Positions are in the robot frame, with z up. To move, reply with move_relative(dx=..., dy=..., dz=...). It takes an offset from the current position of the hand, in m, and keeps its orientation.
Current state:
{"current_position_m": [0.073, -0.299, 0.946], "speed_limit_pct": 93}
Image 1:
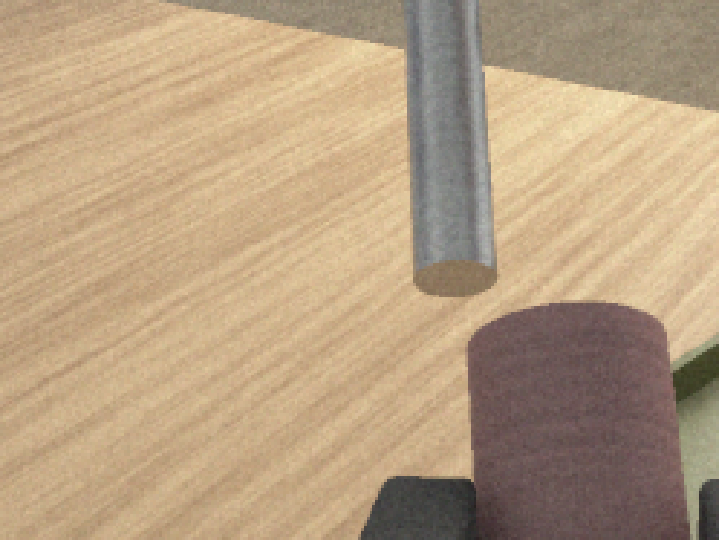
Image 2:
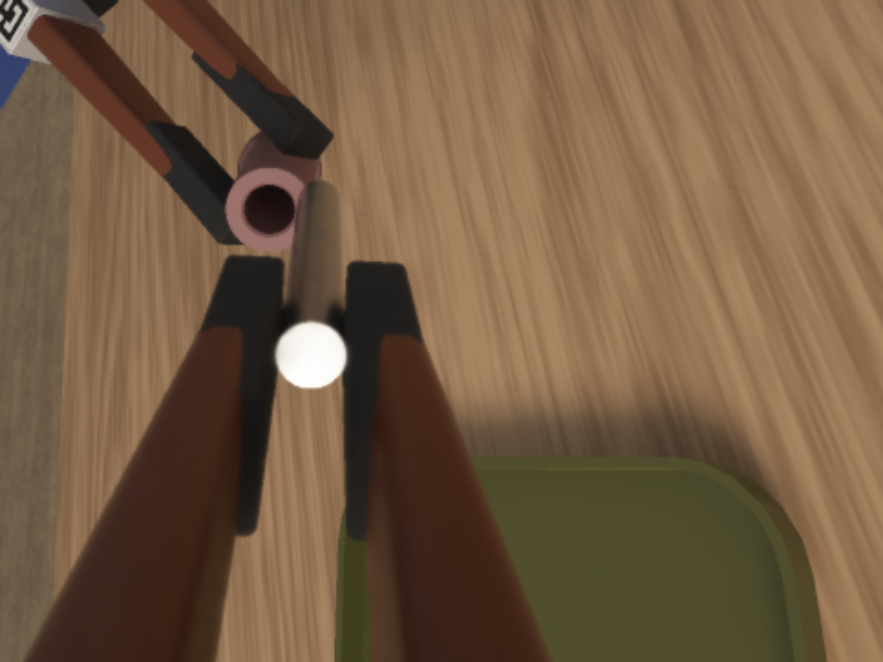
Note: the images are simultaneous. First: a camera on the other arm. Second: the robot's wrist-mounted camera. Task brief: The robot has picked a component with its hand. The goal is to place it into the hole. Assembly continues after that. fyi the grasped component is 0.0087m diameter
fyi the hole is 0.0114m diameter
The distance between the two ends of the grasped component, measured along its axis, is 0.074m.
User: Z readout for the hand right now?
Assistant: 0.946
